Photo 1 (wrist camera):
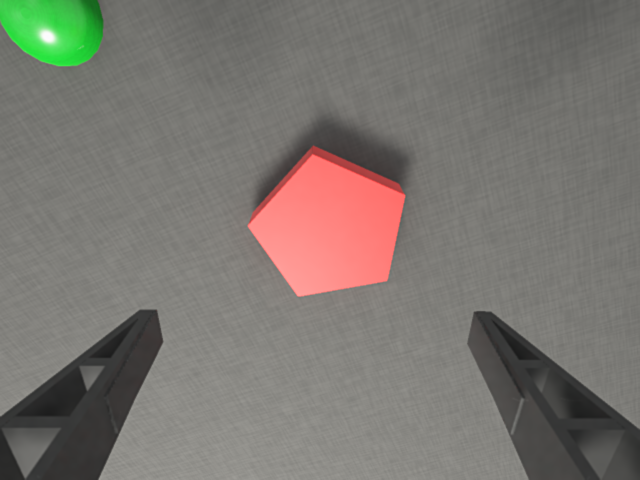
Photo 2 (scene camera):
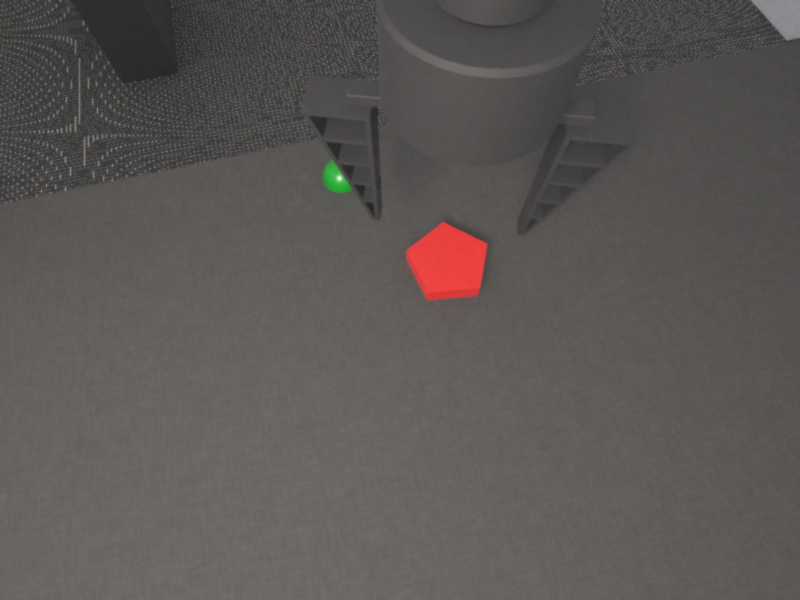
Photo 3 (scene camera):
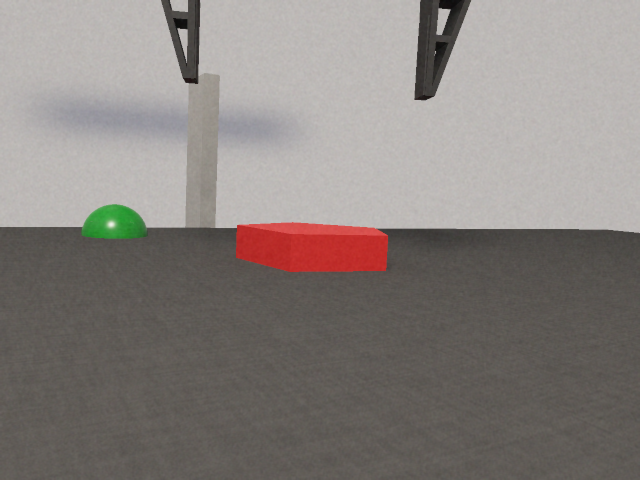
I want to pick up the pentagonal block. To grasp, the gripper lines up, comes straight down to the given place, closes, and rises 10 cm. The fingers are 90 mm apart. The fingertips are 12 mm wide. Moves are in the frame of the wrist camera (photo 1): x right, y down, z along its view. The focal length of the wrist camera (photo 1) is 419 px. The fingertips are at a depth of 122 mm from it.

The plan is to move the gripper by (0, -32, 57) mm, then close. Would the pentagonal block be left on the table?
No
